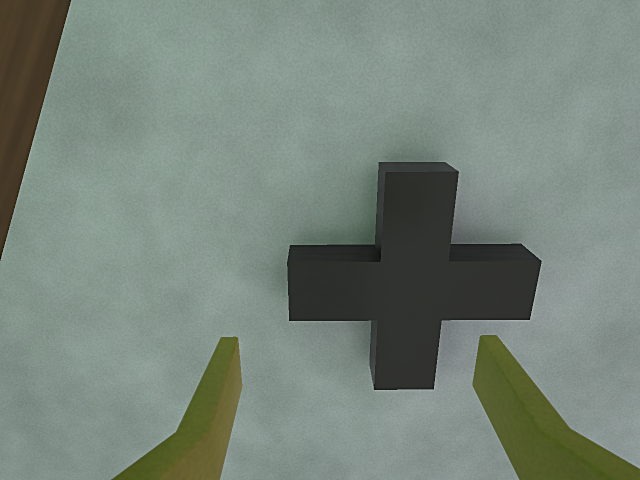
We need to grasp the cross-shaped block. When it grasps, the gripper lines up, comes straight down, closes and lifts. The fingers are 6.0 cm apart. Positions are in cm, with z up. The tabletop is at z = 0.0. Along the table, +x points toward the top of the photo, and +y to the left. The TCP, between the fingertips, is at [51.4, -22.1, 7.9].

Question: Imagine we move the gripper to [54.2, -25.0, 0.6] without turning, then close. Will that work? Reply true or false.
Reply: true

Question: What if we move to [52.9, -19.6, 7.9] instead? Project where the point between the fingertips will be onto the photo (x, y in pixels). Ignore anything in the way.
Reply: [255, 311]

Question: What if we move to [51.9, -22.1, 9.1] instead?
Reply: [363, 380]

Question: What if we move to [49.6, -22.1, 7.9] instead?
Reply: [356, 418]

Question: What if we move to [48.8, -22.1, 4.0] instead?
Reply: [346, 356]

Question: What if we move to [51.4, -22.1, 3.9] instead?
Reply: [348, 289]

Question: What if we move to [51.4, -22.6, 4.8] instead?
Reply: [365, 301]

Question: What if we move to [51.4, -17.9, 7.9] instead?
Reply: [190, 362]
